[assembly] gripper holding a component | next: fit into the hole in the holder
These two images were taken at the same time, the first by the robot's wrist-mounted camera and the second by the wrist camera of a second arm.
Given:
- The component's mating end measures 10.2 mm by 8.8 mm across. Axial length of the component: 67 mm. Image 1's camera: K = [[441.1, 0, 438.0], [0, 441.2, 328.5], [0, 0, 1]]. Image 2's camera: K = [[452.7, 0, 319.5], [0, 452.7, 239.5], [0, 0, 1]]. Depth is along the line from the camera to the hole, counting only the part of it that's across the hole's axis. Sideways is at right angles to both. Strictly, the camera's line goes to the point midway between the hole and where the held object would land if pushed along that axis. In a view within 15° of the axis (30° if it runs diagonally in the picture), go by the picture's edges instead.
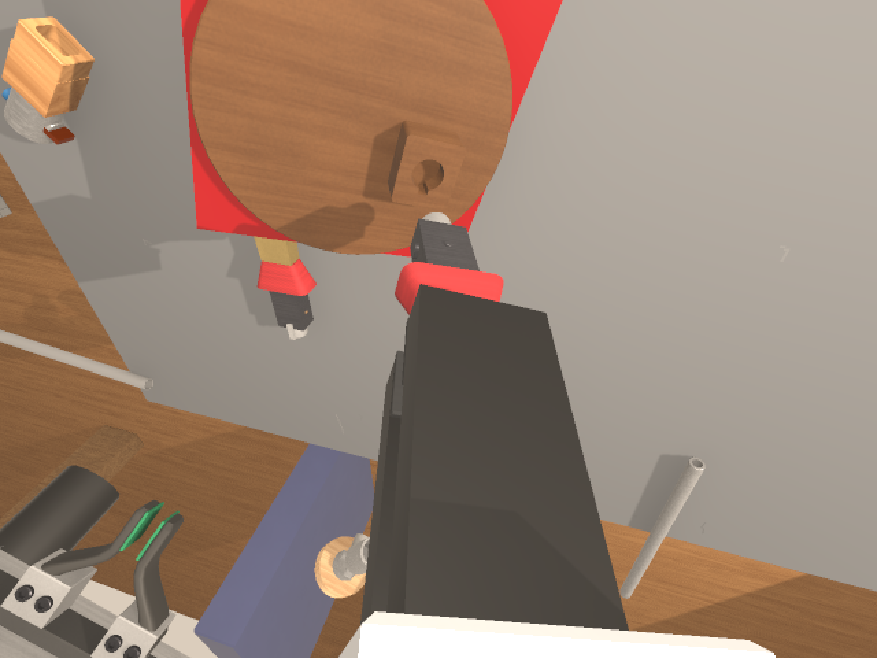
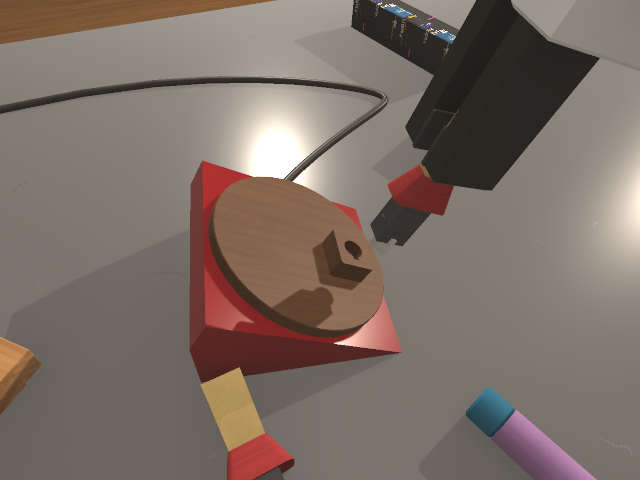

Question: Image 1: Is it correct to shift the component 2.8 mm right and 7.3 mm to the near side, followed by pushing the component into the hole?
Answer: Not yet. Swing the component's tail end 3 degrees right and 2 degrees to the far side, pivoting on its tip. Then make that move, and push it straight in.
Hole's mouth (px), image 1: [428, 175]
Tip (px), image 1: [434, 225]
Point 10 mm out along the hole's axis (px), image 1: [434, 193]
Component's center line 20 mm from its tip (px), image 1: [445, 270]
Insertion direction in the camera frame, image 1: [-0.19, -0.72, 0.67]
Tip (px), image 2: [378, 244]
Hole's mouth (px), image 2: [353, 248]
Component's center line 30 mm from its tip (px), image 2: [421, 193]
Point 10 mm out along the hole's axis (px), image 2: [366, 234]
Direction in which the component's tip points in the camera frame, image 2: [-0.45, 0.64, 0.62]
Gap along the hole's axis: 13.1 mm
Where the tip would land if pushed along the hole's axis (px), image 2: [360, 263]
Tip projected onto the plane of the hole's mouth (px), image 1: [426, 200]
